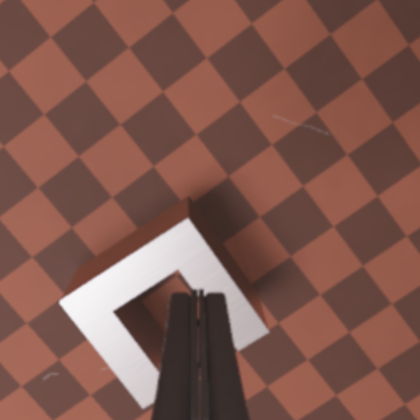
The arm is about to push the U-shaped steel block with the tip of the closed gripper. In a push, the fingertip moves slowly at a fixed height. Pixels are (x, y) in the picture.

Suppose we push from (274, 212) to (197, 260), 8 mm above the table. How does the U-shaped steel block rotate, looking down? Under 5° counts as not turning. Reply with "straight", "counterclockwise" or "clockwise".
straight

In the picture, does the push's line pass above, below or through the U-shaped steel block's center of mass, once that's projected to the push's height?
Through it

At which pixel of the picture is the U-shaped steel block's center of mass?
(160, 289)

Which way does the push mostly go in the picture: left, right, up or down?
left
